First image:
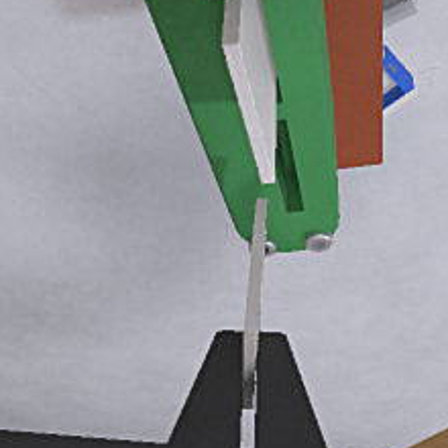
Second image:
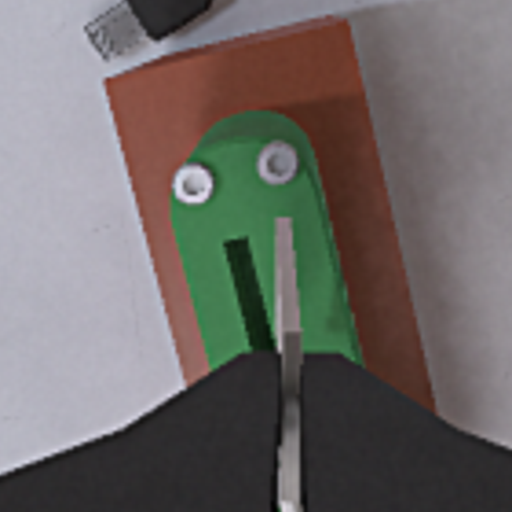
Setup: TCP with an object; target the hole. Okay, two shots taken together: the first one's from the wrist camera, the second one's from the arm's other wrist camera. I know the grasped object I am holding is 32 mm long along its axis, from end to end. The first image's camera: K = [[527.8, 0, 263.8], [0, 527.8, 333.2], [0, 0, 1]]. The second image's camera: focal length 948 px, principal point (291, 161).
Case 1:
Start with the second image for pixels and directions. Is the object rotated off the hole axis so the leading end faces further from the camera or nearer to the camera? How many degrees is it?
nearer, 11 degrees
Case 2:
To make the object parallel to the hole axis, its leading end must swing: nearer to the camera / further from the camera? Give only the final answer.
further
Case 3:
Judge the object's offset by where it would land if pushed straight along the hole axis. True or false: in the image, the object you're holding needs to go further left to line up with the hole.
True
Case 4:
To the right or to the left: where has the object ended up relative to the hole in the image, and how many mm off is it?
To the right, 4 mm
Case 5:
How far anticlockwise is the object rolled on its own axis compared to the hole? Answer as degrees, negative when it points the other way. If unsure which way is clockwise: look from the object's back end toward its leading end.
-14
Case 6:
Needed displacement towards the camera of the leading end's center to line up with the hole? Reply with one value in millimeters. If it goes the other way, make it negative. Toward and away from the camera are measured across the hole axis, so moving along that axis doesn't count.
-8
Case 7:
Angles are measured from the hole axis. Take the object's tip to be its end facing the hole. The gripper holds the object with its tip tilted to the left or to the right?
The tip is tilted to the left.
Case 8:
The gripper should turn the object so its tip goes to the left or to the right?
So the tip goes to the right.
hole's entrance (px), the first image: (286, 171)
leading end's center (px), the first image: (259, 245)
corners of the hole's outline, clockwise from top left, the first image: (263, 122), (286, 118), (304, 211), (286, 213)
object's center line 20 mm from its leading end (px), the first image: (253, 319)
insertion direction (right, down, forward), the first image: [0.02, -0.89, 0.45]
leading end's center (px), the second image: (283, 290)
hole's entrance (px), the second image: (254, 314)
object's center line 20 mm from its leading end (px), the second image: (287, 364)
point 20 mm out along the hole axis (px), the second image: (248, 359)
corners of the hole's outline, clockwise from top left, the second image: (222, 241), (247, 236), (284, 384), (260, 390)
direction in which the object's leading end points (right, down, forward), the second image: [-0.04, -0.35, 0.93]
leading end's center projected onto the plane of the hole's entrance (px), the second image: (283, 267)
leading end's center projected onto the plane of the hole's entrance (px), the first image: (261, 196)
